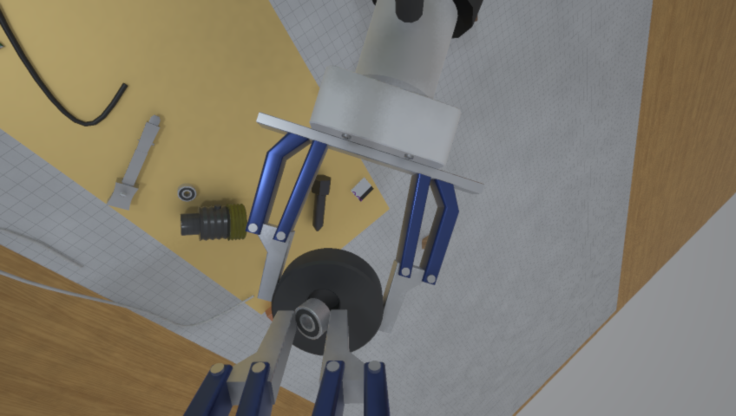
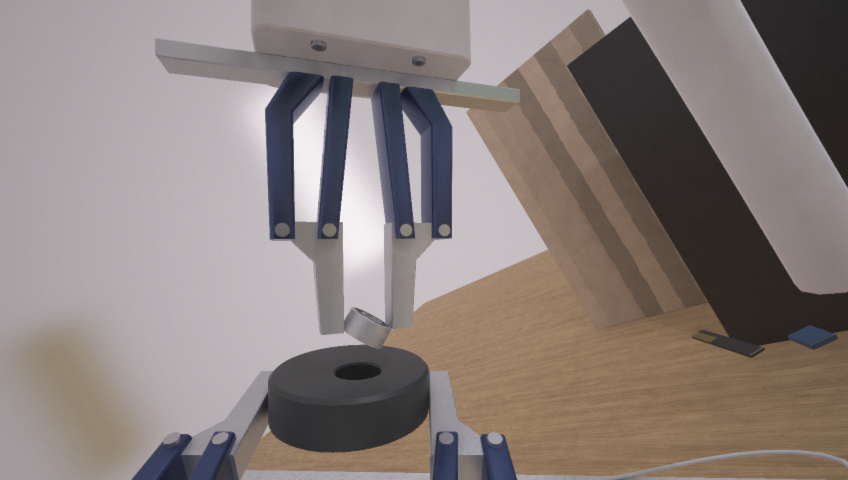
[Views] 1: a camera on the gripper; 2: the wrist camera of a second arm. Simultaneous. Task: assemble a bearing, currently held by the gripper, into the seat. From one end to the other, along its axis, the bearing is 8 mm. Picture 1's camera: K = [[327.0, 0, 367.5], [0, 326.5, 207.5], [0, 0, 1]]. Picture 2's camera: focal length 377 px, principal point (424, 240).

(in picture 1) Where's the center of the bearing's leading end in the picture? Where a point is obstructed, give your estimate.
(318, 314)
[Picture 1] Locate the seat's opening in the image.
(323, 304)
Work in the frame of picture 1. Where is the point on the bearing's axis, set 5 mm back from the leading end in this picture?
(311, 319)
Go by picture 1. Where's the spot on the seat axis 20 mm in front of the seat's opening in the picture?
(317, 329)
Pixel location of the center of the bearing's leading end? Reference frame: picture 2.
(361, 337)
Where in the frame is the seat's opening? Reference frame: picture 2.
(358, 370)
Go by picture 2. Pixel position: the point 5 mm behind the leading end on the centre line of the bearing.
(367, 324)
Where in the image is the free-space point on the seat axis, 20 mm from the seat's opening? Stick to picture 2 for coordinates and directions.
(358, 317)
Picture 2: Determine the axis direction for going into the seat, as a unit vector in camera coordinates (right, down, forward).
[0.00, 1.00, 0.02]
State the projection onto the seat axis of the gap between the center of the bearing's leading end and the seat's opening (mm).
14
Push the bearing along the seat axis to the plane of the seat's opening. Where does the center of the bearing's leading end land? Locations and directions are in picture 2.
(361, 373)
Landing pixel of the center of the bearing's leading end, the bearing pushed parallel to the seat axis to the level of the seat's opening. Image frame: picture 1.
(321, 298)
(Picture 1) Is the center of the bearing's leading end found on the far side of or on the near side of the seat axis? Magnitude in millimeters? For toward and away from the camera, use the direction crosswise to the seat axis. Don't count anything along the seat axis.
4 mm to the near side
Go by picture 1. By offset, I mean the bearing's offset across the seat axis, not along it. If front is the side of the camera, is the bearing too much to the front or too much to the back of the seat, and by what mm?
Too much to the front, 4 mm.
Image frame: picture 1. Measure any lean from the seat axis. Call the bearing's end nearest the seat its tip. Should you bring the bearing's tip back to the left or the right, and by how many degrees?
The left, 29°
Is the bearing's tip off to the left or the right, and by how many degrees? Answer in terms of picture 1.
The right, 29°
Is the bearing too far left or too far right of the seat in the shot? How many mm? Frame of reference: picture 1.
Left, 1 mm
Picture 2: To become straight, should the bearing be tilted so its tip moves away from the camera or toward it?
It should be tilted so its tip moves away from the camera.
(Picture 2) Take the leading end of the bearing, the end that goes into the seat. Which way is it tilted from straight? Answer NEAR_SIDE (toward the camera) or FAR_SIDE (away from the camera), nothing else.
NEAR_SIDE
